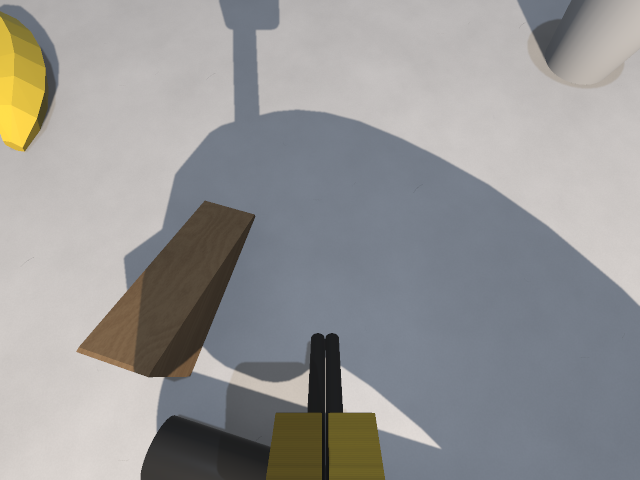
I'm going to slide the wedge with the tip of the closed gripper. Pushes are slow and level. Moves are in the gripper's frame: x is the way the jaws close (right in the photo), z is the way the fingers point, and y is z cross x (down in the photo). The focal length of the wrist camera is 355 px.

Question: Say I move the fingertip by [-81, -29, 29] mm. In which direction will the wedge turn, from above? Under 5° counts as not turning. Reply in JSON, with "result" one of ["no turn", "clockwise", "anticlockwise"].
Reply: {"result": "anticlockwise"}
